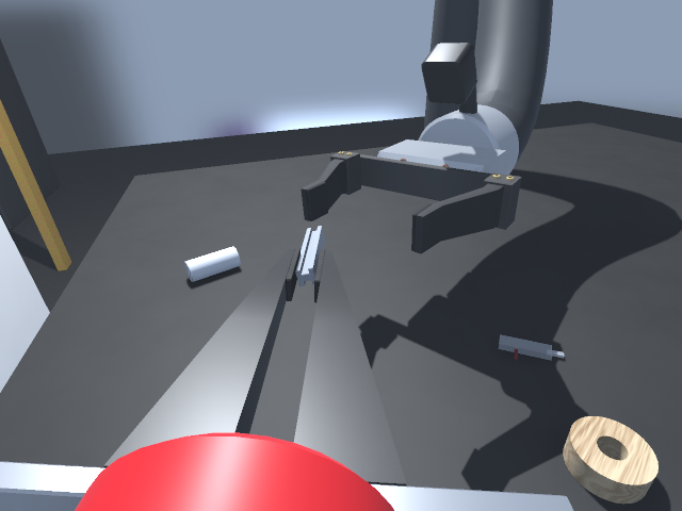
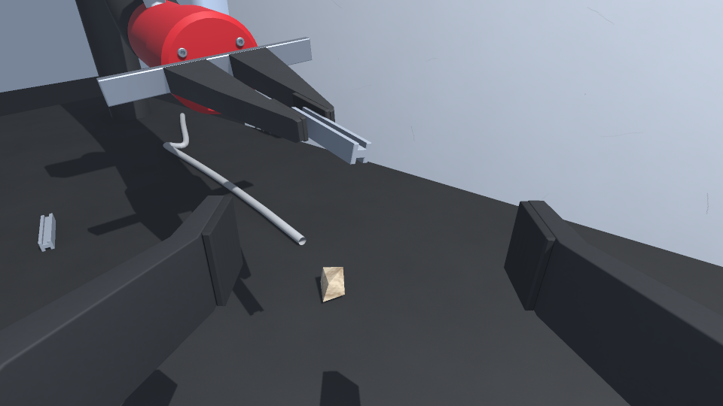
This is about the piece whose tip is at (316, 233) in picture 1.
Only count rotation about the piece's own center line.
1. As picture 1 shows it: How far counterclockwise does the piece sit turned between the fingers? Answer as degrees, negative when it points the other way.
15

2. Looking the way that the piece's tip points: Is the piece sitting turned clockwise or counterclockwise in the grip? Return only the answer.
counterclockwise

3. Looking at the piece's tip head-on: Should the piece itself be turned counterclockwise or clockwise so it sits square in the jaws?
counterclockwise

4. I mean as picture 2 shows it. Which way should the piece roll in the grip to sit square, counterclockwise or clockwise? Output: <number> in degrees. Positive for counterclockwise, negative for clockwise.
15
